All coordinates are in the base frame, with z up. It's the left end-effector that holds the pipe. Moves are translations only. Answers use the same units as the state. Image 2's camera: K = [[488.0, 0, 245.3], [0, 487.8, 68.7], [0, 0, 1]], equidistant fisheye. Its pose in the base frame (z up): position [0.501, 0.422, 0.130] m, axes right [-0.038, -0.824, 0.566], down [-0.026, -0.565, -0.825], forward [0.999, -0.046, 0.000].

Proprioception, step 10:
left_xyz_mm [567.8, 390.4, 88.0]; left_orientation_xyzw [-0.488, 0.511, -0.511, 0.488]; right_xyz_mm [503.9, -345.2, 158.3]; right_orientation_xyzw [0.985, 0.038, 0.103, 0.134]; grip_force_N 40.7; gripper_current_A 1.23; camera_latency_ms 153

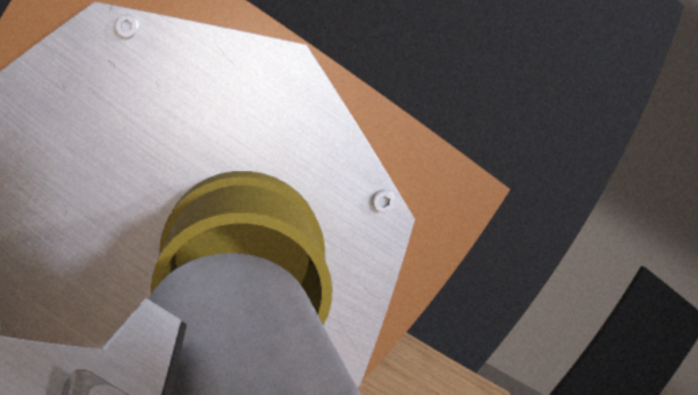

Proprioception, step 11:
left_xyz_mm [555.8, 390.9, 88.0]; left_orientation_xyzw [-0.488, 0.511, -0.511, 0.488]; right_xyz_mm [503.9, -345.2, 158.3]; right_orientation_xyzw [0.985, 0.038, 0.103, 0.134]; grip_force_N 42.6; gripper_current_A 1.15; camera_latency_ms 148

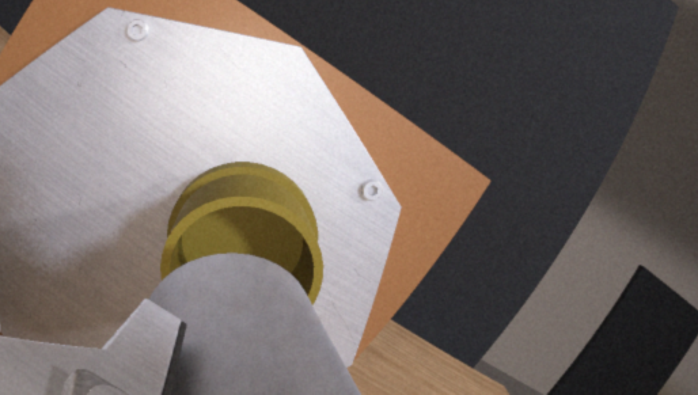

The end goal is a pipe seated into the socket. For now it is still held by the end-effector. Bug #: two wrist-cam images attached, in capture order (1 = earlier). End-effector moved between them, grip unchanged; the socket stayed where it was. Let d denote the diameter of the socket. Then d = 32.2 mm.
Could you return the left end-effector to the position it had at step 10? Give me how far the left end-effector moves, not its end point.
[12.0, -0.5, 0.0]
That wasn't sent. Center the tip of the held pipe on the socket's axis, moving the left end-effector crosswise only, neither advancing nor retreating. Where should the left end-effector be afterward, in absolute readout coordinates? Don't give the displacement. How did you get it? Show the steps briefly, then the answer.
Now at [555.8, 390.9, 88.0]
Move by [0.0, -0.3, 3.7]
x: 555.8 + 0.0 = 555.8
y: 390.9 - 0.3 = 390.6
z: 88.0 + 3.7 = 91.7
Answer: [555.8, 390.6, 91.7]
